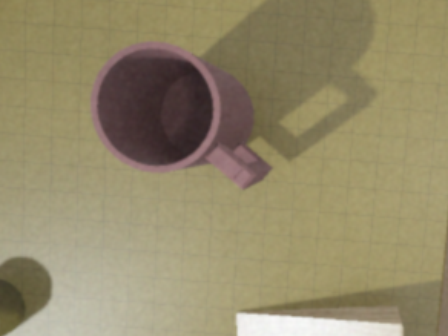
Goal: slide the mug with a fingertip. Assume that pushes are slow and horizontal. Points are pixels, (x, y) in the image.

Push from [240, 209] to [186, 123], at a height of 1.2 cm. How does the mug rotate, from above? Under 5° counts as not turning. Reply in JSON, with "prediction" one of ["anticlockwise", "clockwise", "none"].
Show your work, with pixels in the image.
In the image, it goes mostly up.
The center of mass is at [195, 119]. Projected to the push's height, it's at [208, 121].
The push's line passes left of the center of mass.
Pushing up, left of the center of mass, turns it clockwise.
Answer: {"prediction": "clockwise"}
